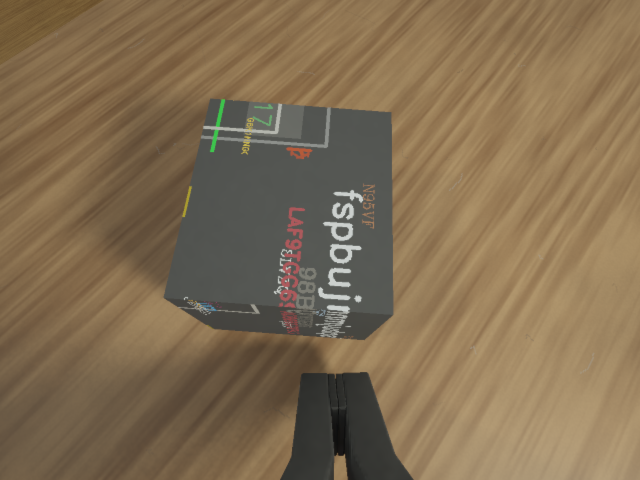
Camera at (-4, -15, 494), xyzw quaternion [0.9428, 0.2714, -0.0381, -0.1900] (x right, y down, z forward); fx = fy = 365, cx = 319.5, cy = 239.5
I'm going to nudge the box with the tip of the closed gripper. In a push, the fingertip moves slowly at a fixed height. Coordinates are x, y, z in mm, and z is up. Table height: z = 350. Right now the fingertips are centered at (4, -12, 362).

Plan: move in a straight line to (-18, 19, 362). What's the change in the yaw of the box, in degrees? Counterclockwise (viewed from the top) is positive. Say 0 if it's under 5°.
8

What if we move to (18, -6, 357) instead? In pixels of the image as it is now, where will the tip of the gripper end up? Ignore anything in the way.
(377, 401)

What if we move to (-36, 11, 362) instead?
(274, 276)

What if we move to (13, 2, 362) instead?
(378, 372)

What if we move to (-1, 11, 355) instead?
(354, 329)
